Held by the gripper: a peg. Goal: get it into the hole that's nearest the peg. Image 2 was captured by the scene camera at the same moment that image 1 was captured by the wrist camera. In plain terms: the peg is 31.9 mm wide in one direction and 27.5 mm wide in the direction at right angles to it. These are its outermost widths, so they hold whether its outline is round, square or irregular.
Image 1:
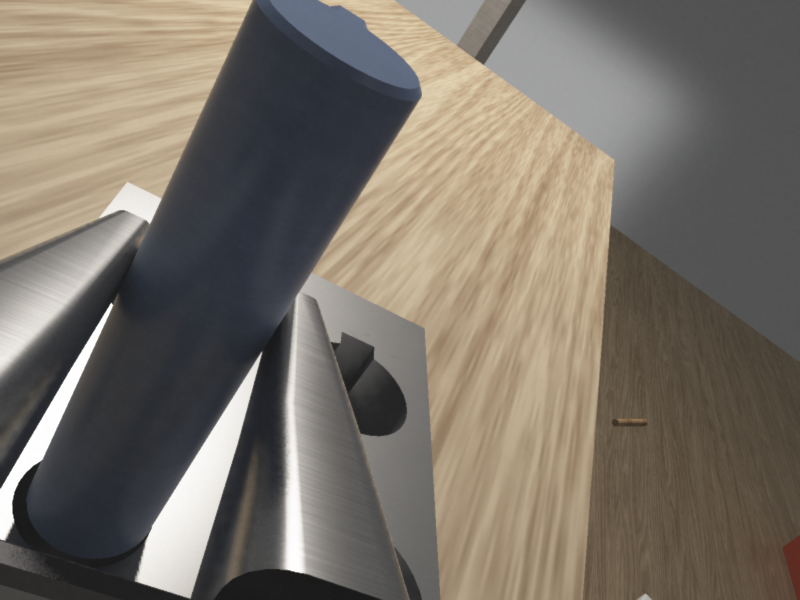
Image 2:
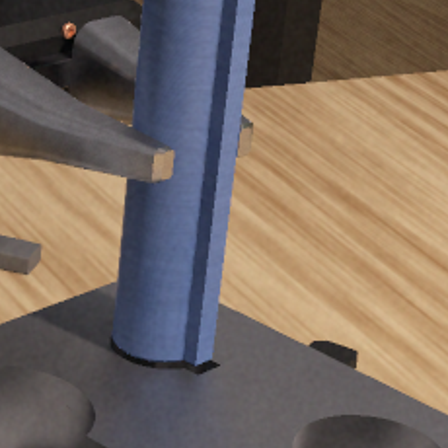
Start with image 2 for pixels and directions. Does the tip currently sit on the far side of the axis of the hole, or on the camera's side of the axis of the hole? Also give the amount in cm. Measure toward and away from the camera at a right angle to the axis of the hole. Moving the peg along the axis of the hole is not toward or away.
Camera's side, 0.06 cm
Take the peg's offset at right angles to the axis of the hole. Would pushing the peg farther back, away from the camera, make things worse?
No
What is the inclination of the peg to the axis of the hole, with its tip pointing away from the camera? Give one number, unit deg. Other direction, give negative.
0.2
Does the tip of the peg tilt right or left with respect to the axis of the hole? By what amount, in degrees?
Right, 0.1°
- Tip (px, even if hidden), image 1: [92, 505]
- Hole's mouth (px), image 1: [87, 505]
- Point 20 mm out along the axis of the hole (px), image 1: [115, 451]
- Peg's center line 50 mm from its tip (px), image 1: [174, 354]
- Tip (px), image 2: [158, 342]
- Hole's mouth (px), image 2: [160, 344]
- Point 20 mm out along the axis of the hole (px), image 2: [167, 284]
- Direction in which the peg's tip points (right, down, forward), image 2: [-0.10, 0.87, 0.49]
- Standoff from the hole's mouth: 0.11 cm
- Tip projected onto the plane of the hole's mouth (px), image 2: [157, 345]
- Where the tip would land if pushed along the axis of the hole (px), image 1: [91, 508]
